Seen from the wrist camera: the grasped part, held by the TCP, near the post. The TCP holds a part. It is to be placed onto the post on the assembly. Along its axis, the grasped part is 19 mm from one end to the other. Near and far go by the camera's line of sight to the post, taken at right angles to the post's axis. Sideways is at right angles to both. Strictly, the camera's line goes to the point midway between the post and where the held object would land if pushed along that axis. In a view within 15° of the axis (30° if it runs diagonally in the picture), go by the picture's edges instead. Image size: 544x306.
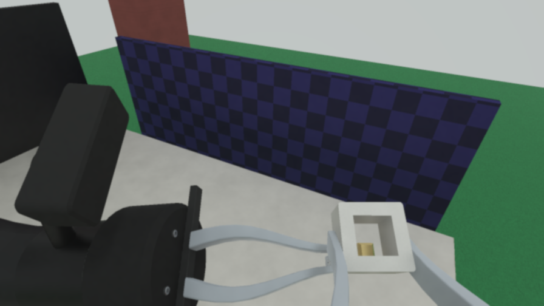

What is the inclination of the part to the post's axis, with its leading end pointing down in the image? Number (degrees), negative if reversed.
0

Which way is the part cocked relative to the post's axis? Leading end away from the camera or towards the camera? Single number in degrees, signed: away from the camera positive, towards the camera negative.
+1

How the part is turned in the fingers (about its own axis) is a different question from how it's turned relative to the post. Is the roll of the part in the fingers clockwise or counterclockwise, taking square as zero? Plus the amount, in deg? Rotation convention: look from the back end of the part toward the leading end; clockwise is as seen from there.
0 degrees

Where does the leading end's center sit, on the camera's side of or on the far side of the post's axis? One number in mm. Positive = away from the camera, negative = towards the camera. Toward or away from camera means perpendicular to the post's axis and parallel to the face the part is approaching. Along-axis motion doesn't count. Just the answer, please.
-0.3

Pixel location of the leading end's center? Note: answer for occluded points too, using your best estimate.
(363, 241)

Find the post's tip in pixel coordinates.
(367, 250)

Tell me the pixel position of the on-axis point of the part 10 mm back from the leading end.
(369, 238)

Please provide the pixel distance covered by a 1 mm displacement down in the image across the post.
2.2

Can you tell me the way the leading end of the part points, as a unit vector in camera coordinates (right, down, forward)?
[0.00, 0.43, 0.90]

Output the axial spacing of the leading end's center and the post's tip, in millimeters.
2.0

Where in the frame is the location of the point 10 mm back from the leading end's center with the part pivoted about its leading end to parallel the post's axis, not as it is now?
(369, 237)

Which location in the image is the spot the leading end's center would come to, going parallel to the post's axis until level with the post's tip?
(361, 241)
